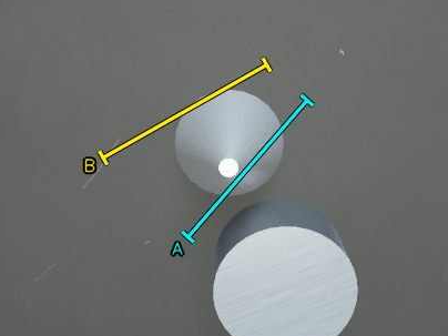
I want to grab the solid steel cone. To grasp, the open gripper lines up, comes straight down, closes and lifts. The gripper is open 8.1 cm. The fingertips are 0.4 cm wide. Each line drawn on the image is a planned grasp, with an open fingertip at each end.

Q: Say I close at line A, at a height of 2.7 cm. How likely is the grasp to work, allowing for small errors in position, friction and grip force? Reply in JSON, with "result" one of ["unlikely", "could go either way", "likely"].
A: {"result": "unlikely"}
